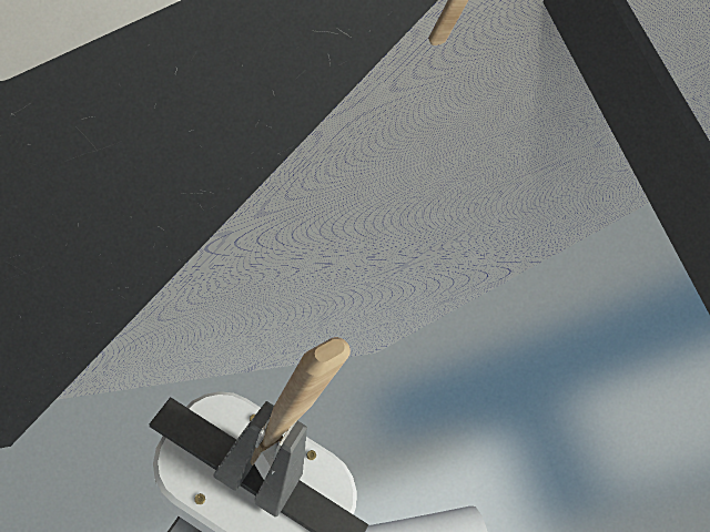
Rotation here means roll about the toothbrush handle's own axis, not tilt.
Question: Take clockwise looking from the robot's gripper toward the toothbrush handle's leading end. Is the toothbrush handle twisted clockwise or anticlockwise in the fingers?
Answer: anticlockwise
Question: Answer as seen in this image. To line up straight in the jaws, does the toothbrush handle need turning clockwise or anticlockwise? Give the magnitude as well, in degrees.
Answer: anticlockwise, 25.2 degrees
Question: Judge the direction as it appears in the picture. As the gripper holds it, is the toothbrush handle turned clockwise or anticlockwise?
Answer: clockwise
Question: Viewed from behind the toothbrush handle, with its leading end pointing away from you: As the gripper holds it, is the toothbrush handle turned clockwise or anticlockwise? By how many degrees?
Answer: anticlockwise, 25.2 degrees
